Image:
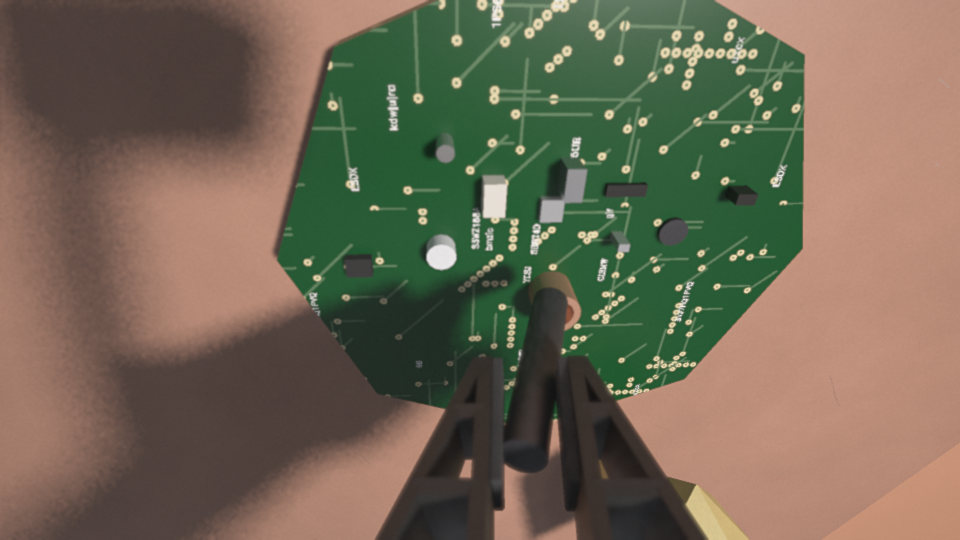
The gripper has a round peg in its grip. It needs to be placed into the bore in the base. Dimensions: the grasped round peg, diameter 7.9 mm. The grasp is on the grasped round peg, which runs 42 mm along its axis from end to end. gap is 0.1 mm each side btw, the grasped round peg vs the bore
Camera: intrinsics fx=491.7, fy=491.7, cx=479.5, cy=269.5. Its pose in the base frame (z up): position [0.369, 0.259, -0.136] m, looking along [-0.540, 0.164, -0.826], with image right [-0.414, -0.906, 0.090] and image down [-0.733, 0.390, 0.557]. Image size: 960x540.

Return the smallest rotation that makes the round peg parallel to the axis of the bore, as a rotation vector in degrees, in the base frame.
[16, -9, 0]
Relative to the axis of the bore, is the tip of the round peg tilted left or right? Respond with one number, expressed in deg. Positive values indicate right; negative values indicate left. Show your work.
Tip at (550, 301)
30 mm back along its center line: (533, 398)
If it were straight, that would be at (585, 404)
The difference has a component of 47.2 px left
At about 5.62 px/mm, that's 47.2 / 5.62 = 8.4 mm
Its rear end leans asin(8.4 / 30) = 16° that way, so its tip points right
So: 16
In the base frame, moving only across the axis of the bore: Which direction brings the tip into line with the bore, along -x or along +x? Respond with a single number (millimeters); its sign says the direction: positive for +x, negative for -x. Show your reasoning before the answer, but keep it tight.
Move right ≈ 0.7 mm, along [-0.09, -1.00, 0.00]
Move to the far side ≈ 12.6 mm, along [-1.00, 0.09, 0.00]
x: 0.7 × -0.09 + 12.6 × -1.0 = -12.7 mm
So: -12.7
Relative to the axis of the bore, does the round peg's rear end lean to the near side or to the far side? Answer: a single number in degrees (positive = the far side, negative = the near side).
-8
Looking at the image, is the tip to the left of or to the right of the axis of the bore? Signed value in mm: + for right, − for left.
-0.7
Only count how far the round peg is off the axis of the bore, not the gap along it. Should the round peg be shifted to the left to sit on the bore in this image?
No
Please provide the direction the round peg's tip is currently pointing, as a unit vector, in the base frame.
[-0.15, -0.27, -0.95]
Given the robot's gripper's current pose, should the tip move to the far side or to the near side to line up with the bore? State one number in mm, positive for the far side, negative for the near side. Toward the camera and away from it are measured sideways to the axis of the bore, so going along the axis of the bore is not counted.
12.6
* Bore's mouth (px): (558, 314)
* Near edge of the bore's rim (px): (554, 303)
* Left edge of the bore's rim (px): (543, 319)
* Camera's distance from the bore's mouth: 12.9 cm
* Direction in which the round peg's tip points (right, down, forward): [0.22, -0.52, 0.82]
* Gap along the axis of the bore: 9.1 mm
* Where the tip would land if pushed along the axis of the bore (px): (542, 278)
